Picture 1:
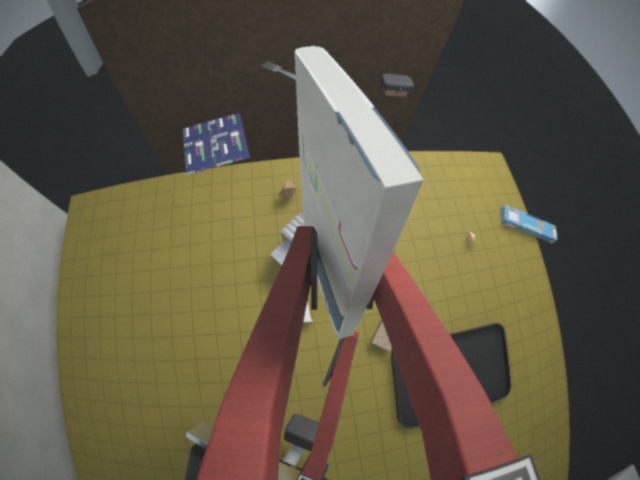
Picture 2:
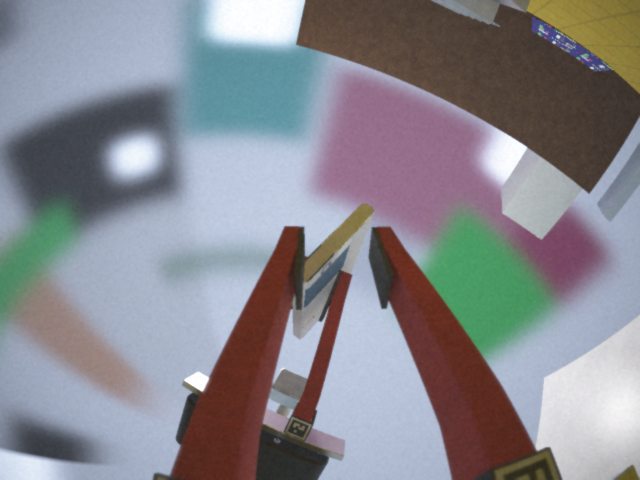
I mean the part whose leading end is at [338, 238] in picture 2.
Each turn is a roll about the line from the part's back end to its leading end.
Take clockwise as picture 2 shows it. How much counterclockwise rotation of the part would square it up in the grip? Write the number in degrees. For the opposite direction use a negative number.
17
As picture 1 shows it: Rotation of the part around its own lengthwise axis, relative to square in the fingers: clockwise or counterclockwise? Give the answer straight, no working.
Counterclockwise
